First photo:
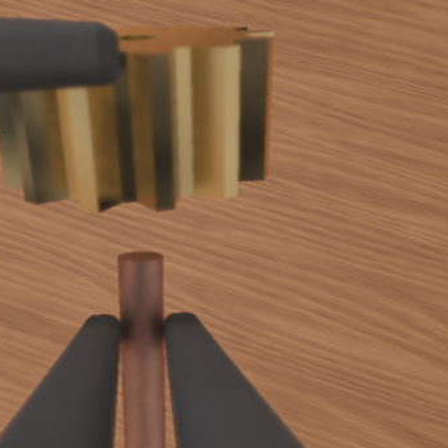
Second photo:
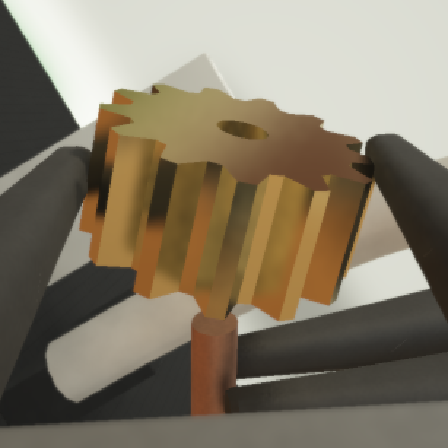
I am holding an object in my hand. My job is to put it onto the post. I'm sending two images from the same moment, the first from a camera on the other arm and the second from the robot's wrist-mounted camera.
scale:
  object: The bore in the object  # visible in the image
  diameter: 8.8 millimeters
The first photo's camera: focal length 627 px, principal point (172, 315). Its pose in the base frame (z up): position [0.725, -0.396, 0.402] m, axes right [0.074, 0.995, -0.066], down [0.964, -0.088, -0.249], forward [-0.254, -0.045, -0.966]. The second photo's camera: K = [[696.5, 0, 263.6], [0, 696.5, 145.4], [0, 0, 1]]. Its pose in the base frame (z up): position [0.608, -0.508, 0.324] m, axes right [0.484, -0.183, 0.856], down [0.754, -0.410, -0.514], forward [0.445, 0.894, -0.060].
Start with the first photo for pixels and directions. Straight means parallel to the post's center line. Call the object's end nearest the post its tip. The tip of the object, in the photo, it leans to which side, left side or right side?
right
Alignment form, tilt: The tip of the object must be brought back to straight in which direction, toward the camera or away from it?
The tip must be brought back 11° toward the camera.
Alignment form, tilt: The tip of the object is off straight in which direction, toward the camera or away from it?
The tip is off straight by 11° away from the camera.
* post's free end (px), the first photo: (140, 256)
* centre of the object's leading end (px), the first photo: (138, 168)
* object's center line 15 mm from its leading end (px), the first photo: (132, 79)
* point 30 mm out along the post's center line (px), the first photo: (136, 85)
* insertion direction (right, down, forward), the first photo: [0.01, 0.95, 0.31]
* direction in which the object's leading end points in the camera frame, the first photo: [0.04, 0.87, 0.48]
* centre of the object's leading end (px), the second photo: (215, 243)
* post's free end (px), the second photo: (214, 321)
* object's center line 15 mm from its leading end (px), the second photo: (234, 165)
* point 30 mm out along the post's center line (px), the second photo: (217, 168)
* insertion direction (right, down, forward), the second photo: [-0.04, 0.94, 0.33]
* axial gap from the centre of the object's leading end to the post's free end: 16.0 mm
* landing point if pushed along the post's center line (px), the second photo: (214, 322)
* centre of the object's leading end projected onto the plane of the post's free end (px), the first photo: (140, 256)
